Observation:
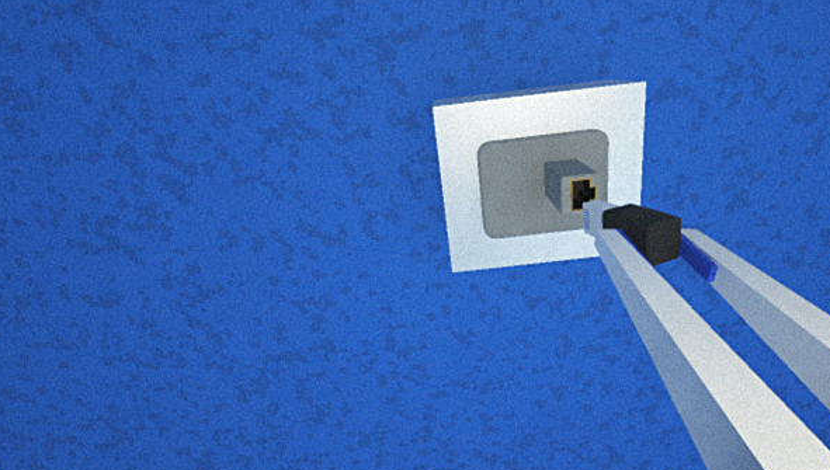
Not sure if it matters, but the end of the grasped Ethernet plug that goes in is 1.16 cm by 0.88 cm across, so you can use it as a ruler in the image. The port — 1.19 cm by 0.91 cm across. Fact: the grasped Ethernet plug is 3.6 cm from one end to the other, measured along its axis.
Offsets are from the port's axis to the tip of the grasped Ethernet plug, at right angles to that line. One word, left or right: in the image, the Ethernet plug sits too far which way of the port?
right
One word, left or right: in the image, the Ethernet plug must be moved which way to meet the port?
left
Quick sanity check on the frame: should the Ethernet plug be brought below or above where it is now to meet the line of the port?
Above
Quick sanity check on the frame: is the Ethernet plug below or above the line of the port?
Below
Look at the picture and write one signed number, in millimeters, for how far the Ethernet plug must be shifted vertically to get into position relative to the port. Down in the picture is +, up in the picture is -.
-5.2 mm
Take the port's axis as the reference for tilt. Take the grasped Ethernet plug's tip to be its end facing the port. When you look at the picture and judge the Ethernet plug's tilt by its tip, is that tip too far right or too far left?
The tip is too far left.
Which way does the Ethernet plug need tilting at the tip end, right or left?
Right
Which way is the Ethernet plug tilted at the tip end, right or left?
Left
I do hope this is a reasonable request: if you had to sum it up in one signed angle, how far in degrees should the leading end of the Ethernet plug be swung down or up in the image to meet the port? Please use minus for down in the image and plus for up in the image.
+4.4°
